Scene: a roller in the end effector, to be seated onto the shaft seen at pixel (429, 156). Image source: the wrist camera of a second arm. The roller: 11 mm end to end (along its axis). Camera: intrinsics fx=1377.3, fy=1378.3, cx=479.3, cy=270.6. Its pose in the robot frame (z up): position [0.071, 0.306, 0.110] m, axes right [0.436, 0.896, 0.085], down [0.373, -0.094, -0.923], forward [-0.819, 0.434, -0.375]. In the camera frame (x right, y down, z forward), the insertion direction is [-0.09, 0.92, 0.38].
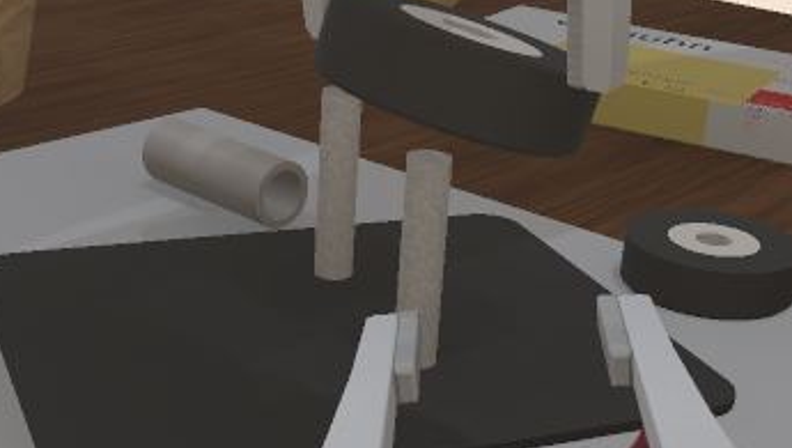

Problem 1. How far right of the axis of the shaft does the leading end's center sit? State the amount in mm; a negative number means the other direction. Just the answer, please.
1.9

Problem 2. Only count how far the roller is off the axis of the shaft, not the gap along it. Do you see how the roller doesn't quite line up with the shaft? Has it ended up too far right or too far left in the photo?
It's ended up too far right.

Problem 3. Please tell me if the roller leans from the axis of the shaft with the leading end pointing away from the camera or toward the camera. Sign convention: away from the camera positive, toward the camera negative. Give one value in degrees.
-5

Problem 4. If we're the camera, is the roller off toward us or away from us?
toward us

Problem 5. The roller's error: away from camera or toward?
Toward the camera.

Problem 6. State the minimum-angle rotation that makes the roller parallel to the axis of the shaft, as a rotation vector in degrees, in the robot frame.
[15, -1, 0]

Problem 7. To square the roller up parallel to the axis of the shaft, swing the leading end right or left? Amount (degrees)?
Right, 14°

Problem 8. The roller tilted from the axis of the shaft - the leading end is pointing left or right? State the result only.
Left

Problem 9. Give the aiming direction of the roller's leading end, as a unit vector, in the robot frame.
[-0.02, -0.25, -0.97]

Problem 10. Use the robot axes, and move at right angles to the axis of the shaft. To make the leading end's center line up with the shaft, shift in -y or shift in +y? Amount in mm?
+y, 17.3 mm

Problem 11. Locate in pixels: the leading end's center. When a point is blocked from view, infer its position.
(446, 107)

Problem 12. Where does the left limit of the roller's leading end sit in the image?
(310, 62)

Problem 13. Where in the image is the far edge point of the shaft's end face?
(430, 149)

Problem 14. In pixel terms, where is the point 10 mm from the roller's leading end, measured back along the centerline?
(470, 35)

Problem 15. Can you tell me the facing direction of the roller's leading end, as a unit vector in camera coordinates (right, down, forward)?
[-0.32, 0.91, 0.27]

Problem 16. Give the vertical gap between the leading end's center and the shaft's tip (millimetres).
20.9 mm

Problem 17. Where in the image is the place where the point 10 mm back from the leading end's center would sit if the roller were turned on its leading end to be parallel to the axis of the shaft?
(452, 33)

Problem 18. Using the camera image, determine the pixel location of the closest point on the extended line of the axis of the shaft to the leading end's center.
(438, 34)

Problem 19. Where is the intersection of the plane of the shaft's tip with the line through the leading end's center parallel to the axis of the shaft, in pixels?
(434, 252)
